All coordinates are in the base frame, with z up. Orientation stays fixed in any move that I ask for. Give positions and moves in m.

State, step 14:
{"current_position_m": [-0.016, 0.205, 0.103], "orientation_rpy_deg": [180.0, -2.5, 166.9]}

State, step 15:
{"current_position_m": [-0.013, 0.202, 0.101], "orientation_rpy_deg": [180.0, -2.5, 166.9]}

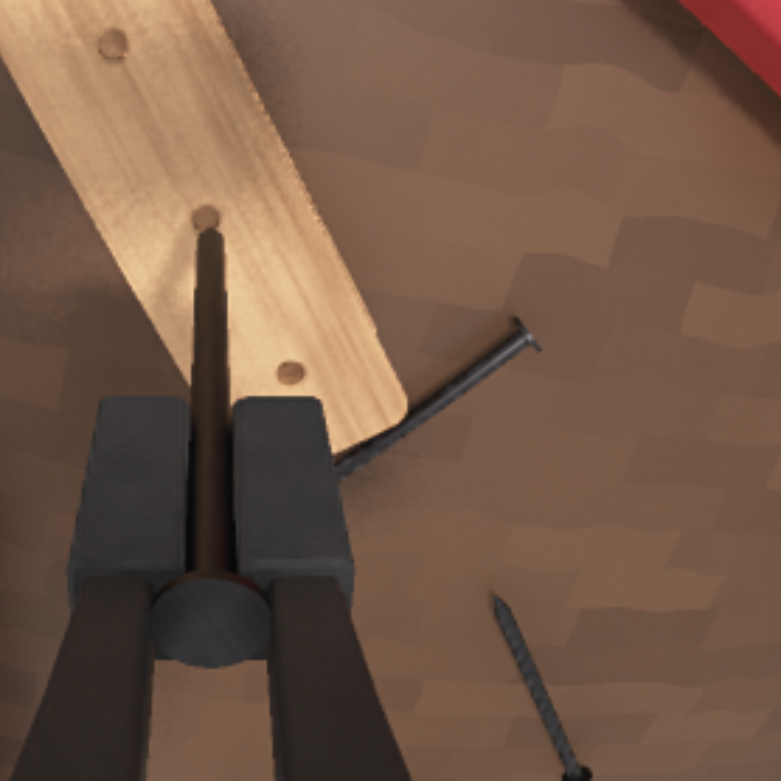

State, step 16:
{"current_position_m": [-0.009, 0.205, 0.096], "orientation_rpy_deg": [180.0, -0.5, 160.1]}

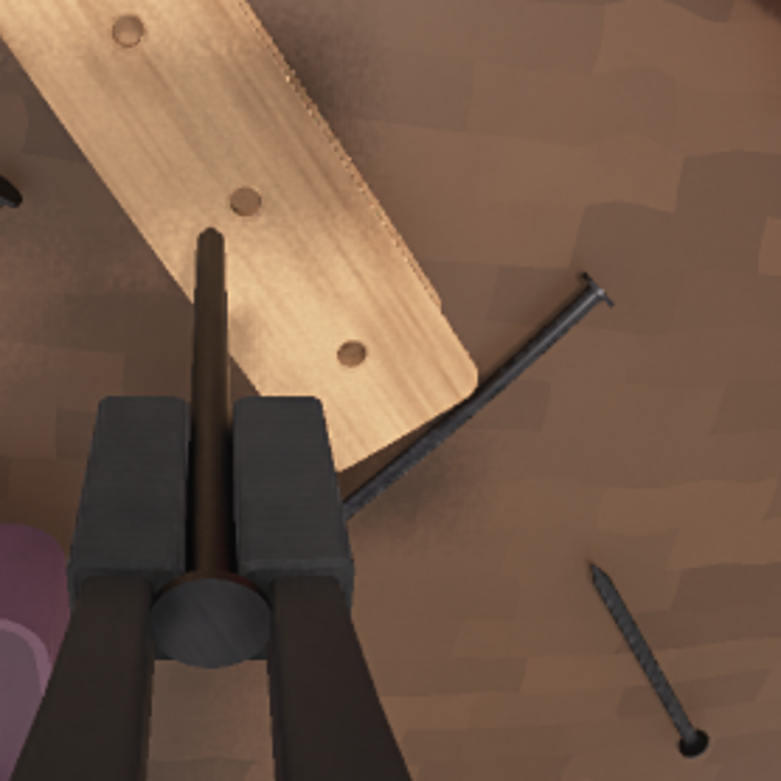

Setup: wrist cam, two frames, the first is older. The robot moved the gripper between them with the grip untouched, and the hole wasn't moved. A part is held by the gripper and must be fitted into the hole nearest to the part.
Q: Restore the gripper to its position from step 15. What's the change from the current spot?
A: [-0.004, -0.003, 0.005]
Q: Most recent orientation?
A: [180.0, -0.5, 160.1]
